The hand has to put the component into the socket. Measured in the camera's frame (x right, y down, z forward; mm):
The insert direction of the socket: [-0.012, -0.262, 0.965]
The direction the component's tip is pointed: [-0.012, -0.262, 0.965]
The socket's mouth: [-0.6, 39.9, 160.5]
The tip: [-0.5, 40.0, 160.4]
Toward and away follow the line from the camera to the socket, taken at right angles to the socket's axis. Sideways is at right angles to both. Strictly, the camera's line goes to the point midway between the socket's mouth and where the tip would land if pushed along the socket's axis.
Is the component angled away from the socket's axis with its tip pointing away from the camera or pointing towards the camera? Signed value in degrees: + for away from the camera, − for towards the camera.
0.0
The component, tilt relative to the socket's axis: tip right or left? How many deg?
0.0°
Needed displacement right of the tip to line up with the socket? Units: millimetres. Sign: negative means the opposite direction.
0
